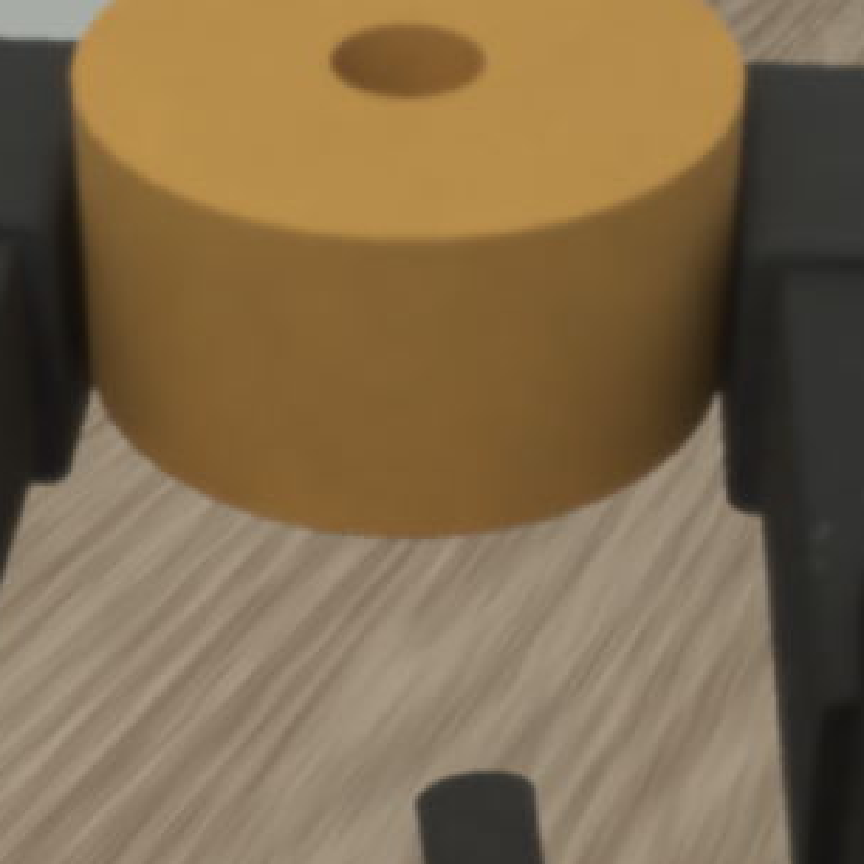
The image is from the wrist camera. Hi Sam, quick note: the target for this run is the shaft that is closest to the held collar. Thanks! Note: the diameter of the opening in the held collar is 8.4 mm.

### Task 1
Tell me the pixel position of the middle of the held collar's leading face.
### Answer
[406, 344]
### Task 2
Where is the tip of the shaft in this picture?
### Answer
[475, 796]
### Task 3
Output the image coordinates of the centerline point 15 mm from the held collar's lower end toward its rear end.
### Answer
[407, 118]
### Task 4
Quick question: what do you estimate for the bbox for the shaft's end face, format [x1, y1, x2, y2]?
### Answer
[415, 770, 534, 824]
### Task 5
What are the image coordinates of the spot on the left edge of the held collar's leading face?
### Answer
[90, 356]
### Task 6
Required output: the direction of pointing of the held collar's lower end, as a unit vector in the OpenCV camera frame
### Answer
[0.00, 0.86, 0.51]
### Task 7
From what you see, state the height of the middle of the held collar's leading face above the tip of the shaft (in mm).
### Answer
27.4 mm
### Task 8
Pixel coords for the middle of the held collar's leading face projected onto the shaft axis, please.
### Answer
[415, 351]
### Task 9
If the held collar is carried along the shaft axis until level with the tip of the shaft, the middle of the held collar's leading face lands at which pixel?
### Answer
[466, 785]
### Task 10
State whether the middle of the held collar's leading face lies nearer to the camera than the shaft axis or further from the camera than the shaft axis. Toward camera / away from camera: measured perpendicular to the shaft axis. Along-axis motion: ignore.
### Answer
Further
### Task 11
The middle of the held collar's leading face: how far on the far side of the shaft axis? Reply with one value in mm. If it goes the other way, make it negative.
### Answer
1.7
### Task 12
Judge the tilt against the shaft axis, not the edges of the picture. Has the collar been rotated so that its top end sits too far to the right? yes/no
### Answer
yes
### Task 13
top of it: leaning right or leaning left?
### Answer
right
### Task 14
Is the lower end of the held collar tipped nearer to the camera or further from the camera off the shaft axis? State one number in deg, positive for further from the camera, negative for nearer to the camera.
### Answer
19
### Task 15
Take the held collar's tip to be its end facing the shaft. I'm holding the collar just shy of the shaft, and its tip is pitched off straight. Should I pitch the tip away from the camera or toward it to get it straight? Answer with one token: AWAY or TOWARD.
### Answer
TOWARD
